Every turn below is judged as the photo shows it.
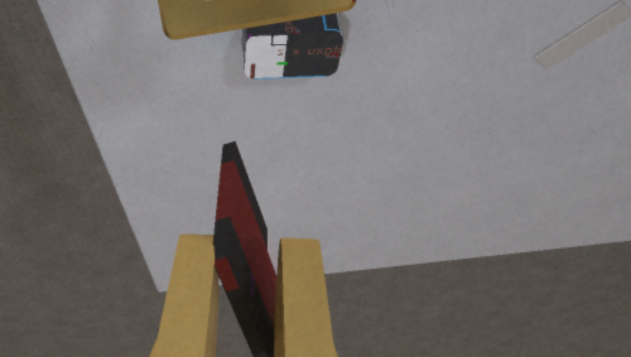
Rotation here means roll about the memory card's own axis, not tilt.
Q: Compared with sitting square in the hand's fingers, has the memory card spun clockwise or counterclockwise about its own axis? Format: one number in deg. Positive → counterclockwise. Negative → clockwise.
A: 20
